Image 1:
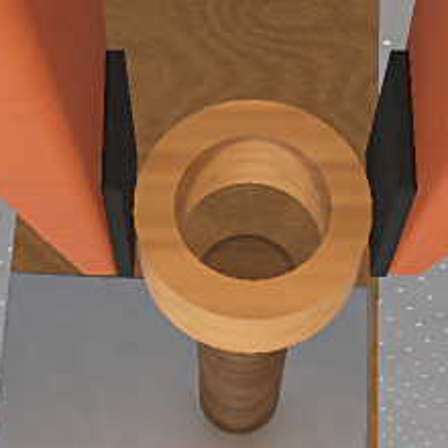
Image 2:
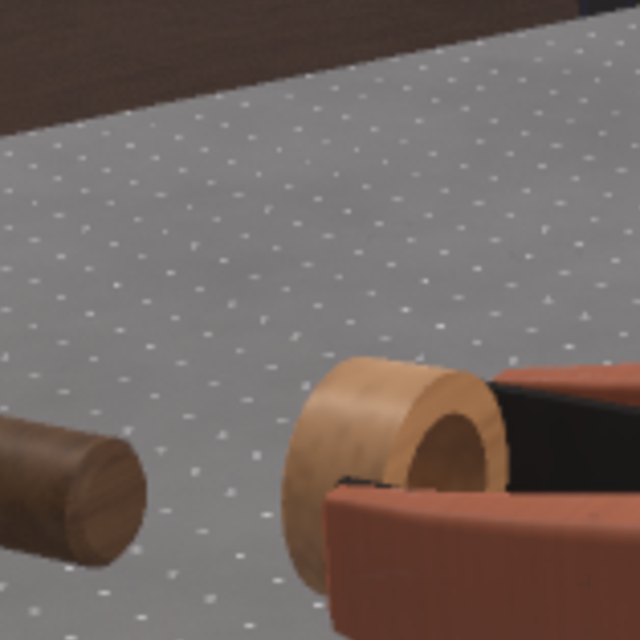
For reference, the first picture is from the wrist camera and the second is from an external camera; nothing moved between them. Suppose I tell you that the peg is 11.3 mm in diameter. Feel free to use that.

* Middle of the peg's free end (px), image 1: [247, 277]
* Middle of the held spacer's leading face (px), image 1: [249, 249]
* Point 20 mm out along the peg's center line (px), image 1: [252, 197]
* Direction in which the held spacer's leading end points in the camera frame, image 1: [0.00, 0.30, 0.95]
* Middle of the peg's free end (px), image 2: [115, 505]
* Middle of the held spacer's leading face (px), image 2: [346, 477]
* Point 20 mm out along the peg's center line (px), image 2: [312, 546]
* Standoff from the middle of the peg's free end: 23.5 mm
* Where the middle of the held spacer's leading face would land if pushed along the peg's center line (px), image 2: [111, 431]
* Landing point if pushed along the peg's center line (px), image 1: [243, 335]
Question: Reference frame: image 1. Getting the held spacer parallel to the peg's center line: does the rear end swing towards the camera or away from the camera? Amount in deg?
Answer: 1° away
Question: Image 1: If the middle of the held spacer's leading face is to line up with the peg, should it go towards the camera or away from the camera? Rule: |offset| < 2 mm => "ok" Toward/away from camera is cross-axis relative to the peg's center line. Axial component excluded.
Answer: Away
